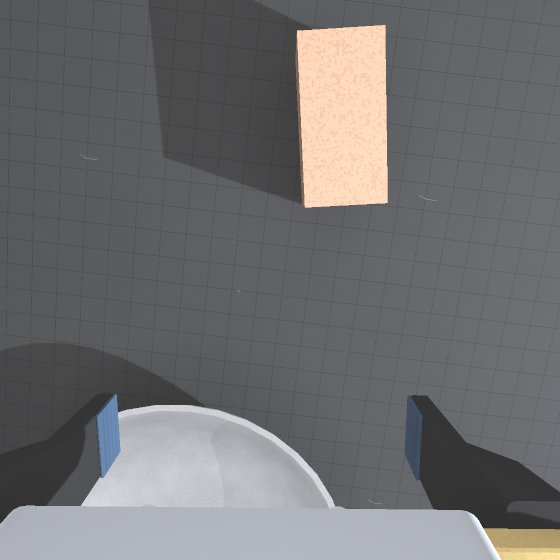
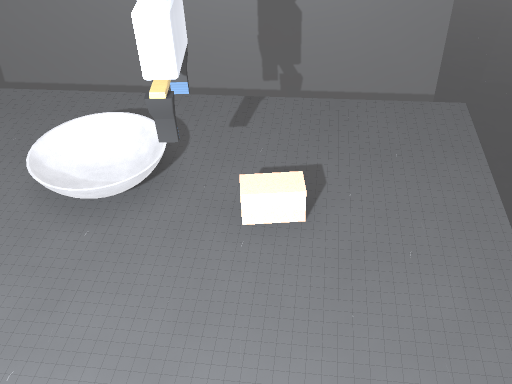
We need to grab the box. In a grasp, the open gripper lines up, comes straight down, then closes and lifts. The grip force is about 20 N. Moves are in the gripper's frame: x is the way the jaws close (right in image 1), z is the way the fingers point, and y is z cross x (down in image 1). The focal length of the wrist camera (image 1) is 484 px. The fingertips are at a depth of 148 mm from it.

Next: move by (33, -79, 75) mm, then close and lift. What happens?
It's held firmly, and lifts cleanly.

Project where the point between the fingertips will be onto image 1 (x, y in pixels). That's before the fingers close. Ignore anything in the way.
(347, 168)

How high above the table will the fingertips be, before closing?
36 mm

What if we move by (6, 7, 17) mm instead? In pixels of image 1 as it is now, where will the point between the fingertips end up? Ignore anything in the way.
(281, 419)

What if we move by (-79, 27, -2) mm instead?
(12, 505)
